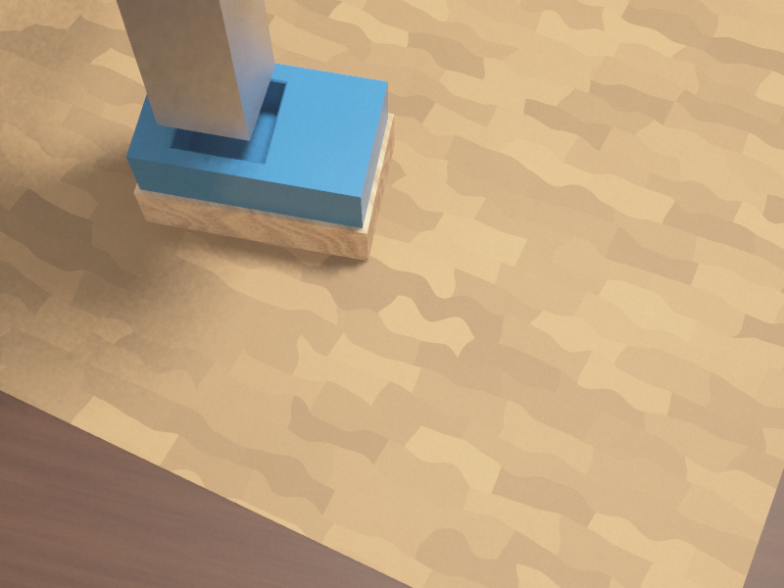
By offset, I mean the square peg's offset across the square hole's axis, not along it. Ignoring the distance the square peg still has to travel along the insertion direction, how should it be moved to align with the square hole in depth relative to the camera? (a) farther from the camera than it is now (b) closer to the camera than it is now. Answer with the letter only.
b
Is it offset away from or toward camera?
Away
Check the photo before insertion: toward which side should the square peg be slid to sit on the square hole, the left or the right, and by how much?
The right, 2.1 mm
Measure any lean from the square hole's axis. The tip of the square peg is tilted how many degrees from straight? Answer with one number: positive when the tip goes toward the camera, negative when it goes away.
+5°
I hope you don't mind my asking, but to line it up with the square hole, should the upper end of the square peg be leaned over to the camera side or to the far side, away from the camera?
Camera side
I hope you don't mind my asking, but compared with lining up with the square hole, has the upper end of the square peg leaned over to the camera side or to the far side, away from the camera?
Far side
